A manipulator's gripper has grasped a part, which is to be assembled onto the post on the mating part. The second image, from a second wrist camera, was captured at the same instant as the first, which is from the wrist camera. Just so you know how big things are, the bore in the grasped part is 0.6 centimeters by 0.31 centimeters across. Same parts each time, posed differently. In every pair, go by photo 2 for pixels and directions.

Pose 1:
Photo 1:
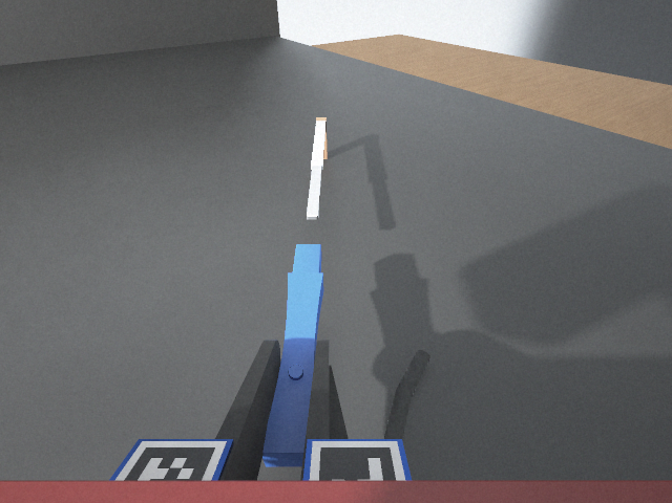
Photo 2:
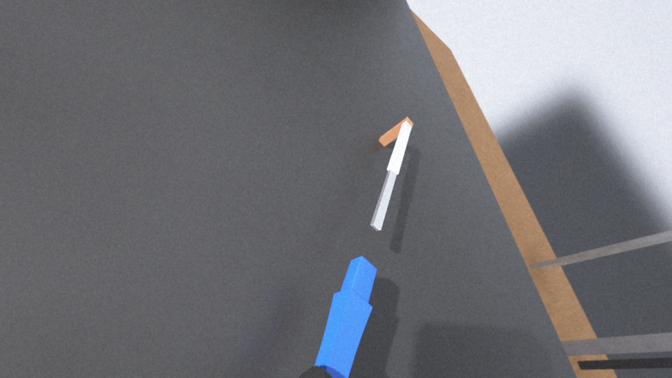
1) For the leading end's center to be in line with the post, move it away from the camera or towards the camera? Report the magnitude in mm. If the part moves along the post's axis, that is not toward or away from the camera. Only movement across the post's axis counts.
0.0 mm
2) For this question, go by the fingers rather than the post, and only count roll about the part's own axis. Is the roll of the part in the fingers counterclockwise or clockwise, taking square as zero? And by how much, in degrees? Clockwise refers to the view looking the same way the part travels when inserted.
0 degrees
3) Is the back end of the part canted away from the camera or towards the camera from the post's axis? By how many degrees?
0 degrees
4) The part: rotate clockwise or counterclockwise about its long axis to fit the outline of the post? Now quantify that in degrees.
0 degrees
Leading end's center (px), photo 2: [364, 264]
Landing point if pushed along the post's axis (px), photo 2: [375, 228]
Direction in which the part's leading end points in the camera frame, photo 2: [0.32, -0.60, 0.73]
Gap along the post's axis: 24.8 mm

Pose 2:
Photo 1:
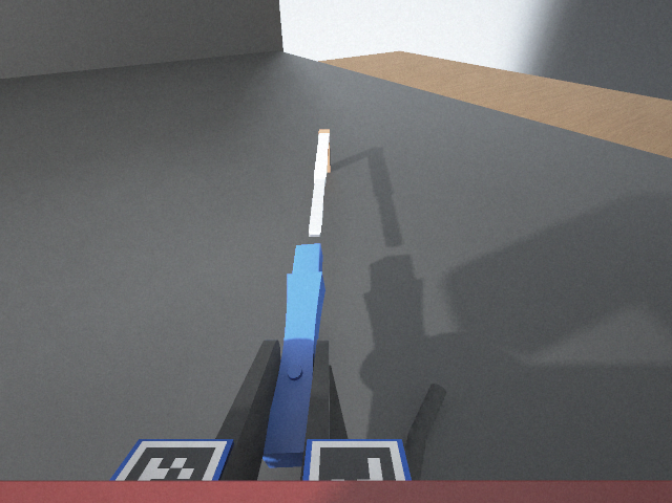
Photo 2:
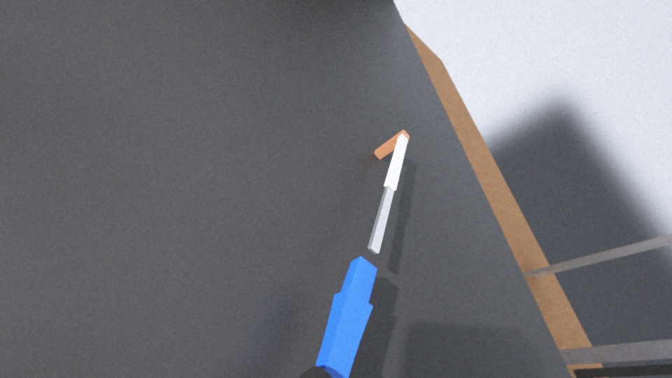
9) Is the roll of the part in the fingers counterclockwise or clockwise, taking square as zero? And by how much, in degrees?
Counterclockwise, 6 degrees
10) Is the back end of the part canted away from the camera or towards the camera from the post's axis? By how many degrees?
Away, 2 degrees
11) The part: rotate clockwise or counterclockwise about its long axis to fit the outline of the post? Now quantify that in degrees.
Clockwise, 6 degrees
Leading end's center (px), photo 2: [364, 264]
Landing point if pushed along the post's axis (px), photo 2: [368, 250]
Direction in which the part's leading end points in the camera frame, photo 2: [0.32, -0.60, 0.73]
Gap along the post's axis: 9.6 mm
